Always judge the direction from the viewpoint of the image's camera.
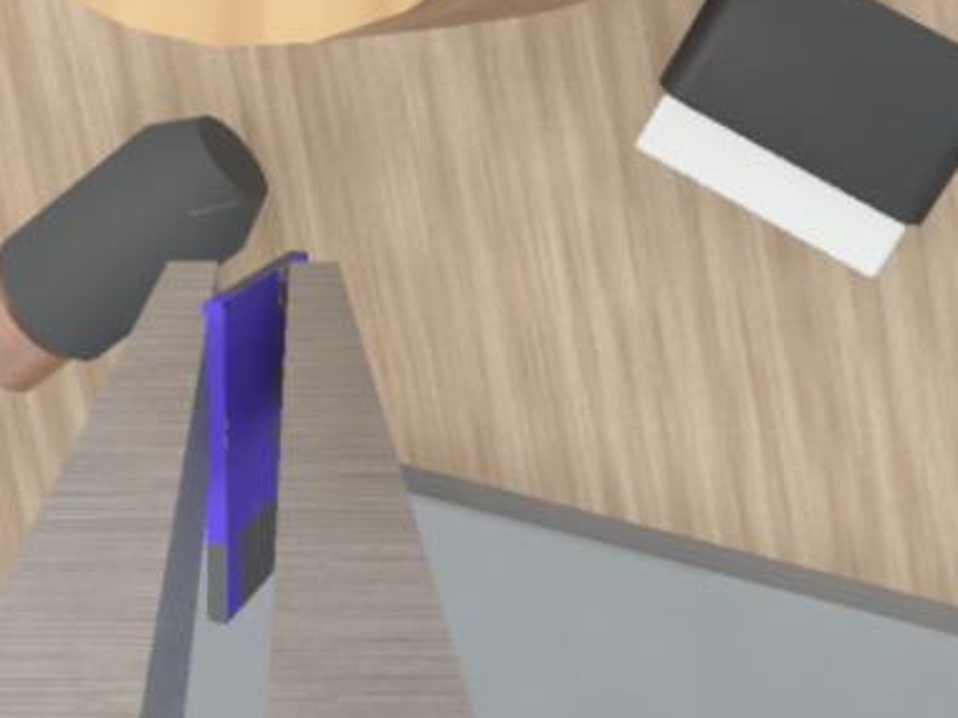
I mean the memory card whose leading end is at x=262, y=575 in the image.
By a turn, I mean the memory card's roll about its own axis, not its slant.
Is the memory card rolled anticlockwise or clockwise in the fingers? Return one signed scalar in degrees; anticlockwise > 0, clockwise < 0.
-18.8
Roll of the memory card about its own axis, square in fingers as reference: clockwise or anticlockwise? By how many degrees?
Clockwise, 18.8°
